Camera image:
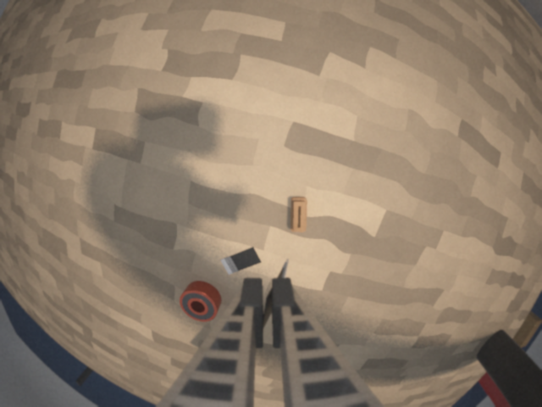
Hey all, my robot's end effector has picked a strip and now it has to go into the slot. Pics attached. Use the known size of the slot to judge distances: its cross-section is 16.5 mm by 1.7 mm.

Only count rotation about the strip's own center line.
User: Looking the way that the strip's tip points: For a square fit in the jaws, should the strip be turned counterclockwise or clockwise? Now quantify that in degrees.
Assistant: 8.0 degrees counterclockwise
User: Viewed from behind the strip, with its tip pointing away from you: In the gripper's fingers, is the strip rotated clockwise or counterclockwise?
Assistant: Clockwise
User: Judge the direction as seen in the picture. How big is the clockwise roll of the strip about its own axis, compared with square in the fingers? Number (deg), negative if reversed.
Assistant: 8.0
